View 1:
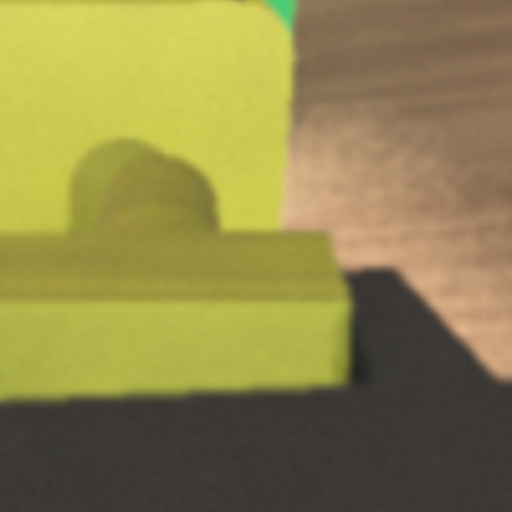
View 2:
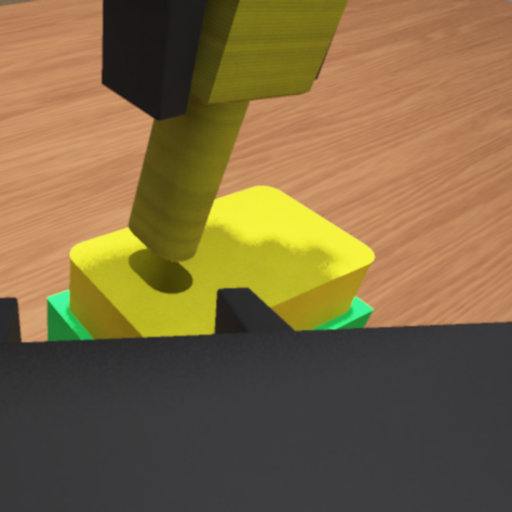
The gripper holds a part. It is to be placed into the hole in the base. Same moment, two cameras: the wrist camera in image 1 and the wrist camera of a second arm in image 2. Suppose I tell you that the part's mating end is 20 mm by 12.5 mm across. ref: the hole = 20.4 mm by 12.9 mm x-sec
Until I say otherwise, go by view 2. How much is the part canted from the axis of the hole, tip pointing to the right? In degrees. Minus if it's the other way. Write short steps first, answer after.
Tip at (160, 238)
50 mm back along its center line: (226, 18)
If it were straight, that would be at (196, 16)
The difference has a component of 30.7 px to the right
At about 5.4 px/mm, that's 30.7 / 5.4 = 5.7 mm
Its rear end leans asin(5.7 / 50) = 7° that way, so its tip points to the left
=> -7
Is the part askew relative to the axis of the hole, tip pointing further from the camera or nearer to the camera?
Nearer
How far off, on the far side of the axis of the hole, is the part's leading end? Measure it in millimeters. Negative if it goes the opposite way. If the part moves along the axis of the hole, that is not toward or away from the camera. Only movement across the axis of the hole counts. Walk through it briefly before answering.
View 2: tip at (160, 238), hole at (160, 270)
View 1: tip at (160, 242), hole at (123, 222)
Let g be the gap along the axis, d the offset away from view 2's camera, and s the offset to the right in view 2
s ≈ -1.1 mm
In view 2 it looks 7.7 mm out along the axis: 0.79 g + 0.61 d = 7.7
In view 1 it looks 3.5 mm across the axis (right is positive): -0.8 d - 0.6 s = 3.5
Solving: g = 12.5 mm, d = -3.6 mm
=> -3.6
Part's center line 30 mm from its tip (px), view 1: (153, 344)
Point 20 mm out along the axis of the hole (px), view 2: (170, 205)
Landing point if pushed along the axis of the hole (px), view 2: (154, 277)
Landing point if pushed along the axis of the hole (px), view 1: (150, 205)
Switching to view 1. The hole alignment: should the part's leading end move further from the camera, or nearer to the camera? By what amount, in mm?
Further, 1.2 mm
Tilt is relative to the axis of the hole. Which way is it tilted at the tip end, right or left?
right
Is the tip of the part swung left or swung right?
It's swung right.
